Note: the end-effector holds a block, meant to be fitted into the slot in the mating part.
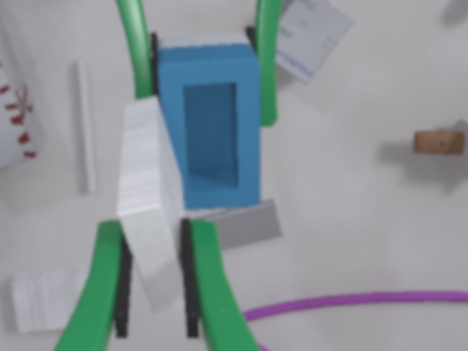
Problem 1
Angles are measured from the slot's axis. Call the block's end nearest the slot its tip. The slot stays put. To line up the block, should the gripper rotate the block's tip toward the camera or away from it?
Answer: Rotate the tip 4° away from the camera.

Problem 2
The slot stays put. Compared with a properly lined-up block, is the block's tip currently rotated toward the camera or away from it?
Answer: The tip is rotated 4° toward the camera.

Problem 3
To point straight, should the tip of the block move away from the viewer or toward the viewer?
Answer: away

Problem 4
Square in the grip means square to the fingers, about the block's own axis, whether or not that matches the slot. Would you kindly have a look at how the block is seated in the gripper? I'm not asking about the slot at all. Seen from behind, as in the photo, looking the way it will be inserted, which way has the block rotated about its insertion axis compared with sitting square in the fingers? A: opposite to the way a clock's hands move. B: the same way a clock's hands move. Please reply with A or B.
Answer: A

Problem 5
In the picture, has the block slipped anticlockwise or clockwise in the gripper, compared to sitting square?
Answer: anticlockwise

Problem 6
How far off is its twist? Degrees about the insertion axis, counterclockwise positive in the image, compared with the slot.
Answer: +11

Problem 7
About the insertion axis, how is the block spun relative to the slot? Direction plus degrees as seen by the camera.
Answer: CCW 11°

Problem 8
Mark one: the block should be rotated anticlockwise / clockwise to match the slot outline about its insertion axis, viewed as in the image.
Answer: clockwise

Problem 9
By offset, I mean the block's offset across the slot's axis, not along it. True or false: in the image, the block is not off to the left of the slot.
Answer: False

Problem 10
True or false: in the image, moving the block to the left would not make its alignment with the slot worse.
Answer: False
